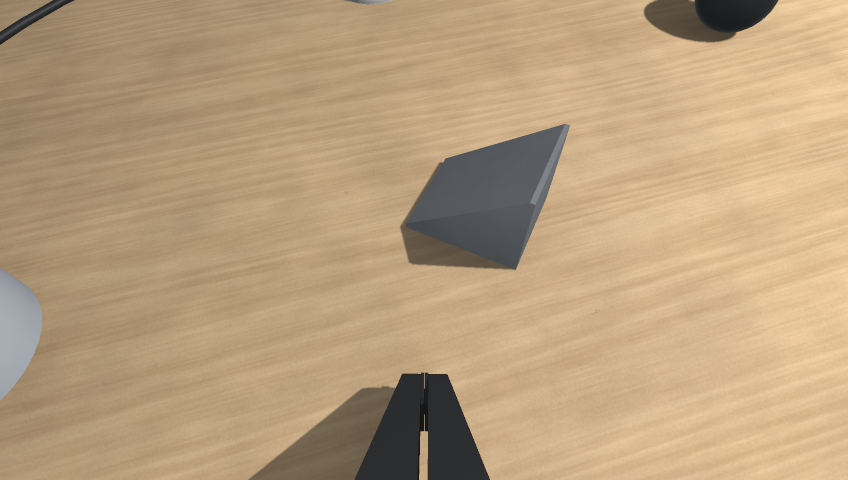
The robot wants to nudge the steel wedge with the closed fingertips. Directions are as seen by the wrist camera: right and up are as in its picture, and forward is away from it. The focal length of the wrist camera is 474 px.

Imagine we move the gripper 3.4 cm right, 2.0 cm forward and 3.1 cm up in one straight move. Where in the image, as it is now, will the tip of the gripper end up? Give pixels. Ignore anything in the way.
(513, 287)

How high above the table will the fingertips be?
1.1 cm

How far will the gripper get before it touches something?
All the way
